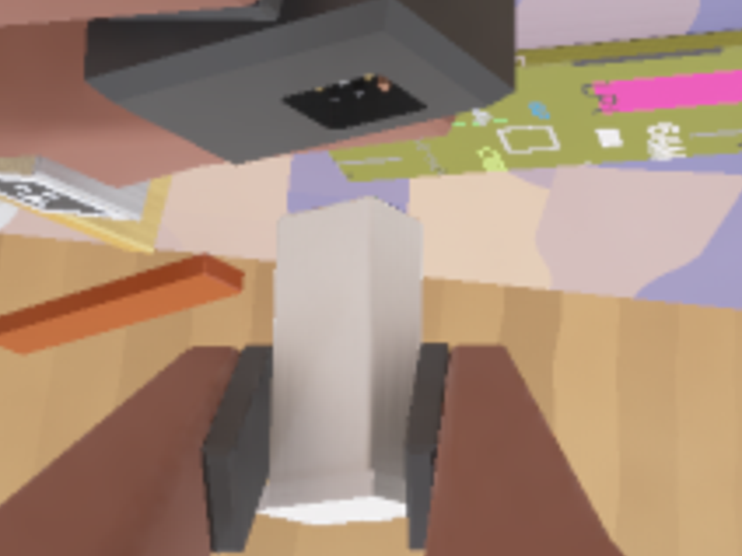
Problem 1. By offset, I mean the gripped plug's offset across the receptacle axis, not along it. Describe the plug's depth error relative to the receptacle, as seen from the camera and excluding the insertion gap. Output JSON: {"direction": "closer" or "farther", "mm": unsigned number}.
{"direction": "closer", "mm": 2}

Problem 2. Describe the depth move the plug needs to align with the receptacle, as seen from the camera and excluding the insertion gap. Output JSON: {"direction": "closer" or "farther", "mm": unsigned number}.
{"direction": "farther", "mm": 2}

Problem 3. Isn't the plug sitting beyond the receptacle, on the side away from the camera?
No

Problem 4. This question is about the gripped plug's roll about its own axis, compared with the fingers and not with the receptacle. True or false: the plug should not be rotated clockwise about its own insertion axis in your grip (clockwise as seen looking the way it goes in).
False

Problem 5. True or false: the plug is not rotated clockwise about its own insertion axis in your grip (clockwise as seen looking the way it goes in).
True

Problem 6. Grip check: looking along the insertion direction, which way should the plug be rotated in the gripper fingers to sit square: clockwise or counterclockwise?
Clockwise
